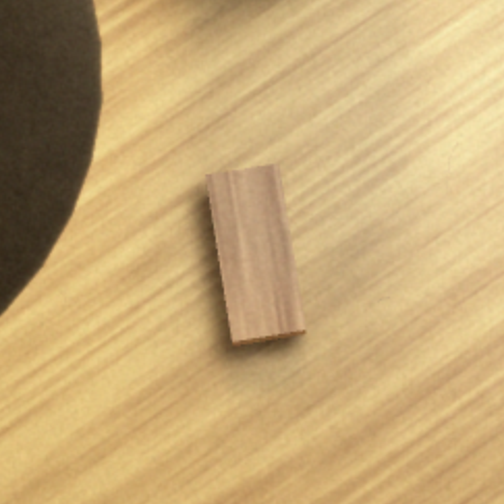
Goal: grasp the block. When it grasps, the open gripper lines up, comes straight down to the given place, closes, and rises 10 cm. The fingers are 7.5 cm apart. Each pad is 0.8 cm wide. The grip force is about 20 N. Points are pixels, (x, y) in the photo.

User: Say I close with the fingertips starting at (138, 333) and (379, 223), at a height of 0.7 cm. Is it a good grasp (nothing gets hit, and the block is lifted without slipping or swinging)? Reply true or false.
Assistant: true
